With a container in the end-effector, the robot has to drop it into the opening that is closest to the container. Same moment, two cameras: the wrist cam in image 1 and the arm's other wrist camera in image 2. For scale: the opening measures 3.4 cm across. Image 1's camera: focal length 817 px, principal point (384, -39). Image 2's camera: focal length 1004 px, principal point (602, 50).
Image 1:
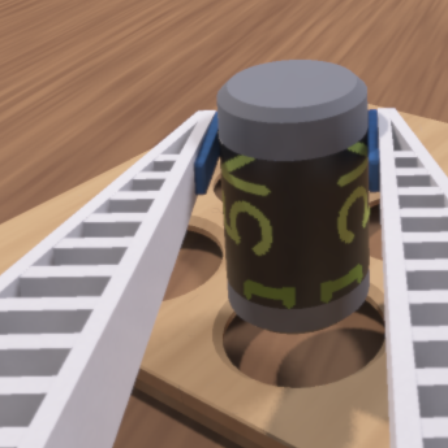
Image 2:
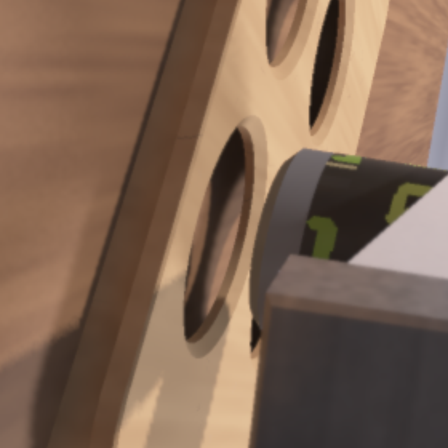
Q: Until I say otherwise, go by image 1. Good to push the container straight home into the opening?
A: Yes. It's lined up and straight, so push it straight in.
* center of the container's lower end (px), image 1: (299, 293)
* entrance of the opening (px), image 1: (305, 321)
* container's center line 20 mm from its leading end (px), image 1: (296, 205)
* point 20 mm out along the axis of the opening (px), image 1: (302, 235)
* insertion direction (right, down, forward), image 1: [0.00, 0.97, 0.23]
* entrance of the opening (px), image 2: (229, 233)
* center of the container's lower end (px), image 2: (274, 237)
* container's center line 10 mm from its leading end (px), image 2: (338, 246)
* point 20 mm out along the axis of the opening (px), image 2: (356, 253)
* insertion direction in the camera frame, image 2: [-0.98, -0.17, -0.07]
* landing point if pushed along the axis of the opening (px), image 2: (229, 230)
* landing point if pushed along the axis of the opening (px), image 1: (300, 323)
